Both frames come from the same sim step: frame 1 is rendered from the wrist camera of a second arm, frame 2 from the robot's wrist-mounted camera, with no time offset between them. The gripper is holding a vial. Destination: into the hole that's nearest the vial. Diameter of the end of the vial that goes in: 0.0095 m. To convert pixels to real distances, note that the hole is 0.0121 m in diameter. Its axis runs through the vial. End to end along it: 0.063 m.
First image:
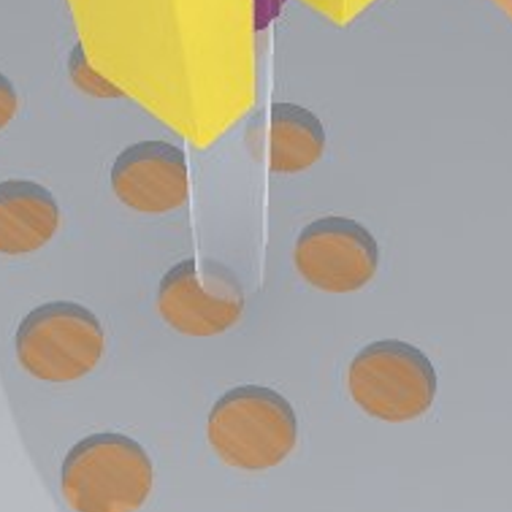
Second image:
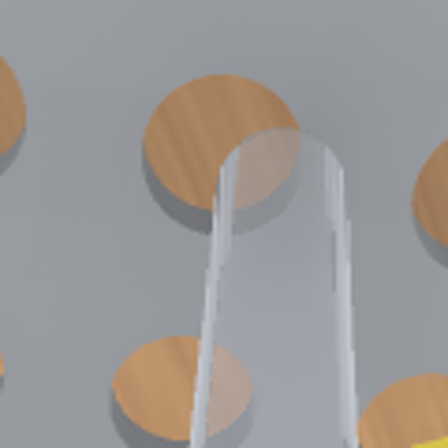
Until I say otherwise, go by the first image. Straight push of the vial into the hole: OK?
Not yet. Tilt the vial's tail end 3° to the right, pivoting on its leading end. Move the vial 3.9 mm to the left and 1.7 mm nearer to the camera. Then guide it straight in.
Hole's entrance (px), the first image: (200, 296)
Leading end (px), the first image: (230, 273)
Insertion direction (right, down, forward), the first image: [-0.04, 0.32, 0.95]
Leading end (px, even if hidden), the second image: (281, 189)
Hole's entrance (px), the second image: (222, 157)
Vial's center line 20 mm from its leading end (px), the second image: (278, 308)
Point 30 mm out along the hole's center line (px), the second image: (227, 350)
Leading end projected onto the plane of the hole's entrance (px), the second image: (279, 167)
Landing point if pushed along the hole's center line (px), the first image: (229, 287)
